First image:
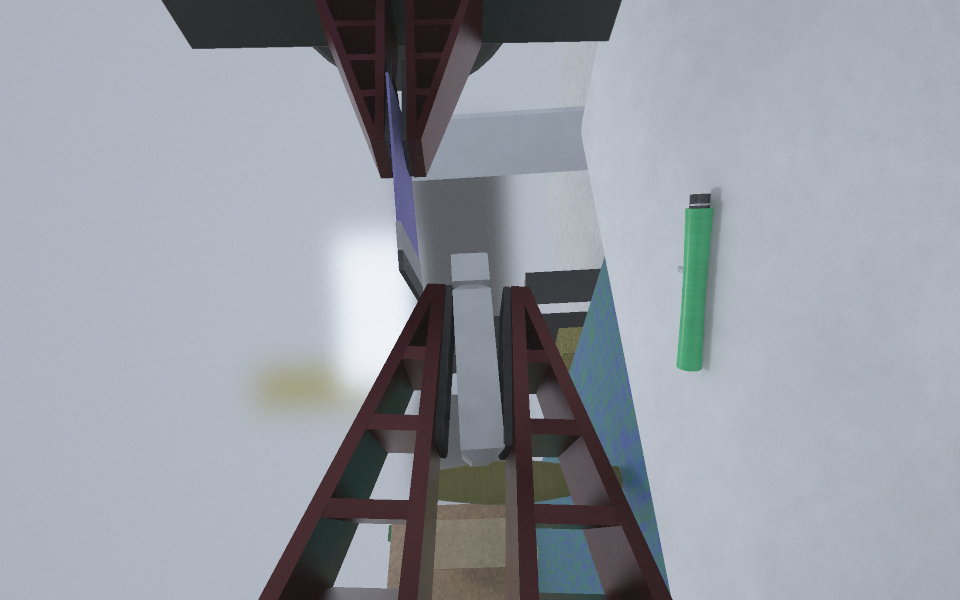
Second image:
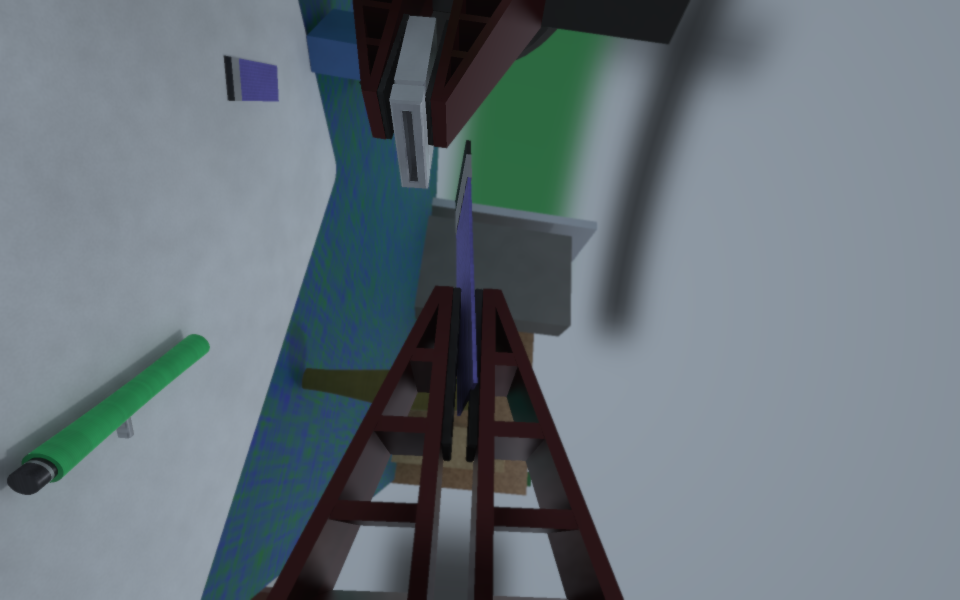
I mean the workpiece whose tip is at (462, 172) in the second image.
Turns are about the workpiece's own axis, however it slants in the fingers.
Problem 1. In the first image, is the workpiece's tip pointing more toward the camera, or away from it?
toward
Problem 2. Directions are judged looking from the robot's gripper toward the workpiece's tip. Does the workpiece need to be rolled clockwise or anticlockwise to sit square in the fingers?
anticlockwise
